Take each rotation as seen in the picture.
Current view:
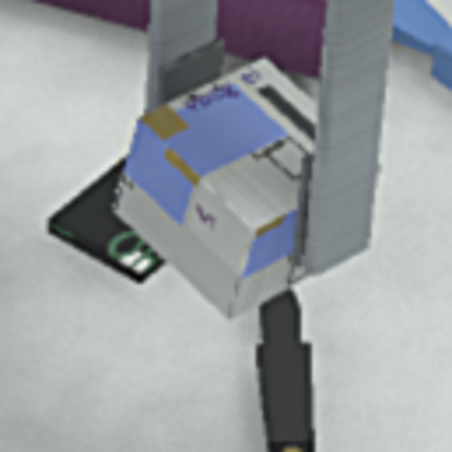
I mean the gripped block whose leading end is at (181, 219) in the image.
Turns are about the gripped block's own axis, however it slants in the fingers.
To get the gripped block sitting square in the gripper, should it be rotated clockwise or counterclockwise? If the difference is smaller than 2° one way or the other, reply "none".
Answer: counterclockwise
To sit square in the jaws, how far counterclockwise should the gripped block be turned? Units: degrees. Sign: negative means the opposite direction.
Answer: 12
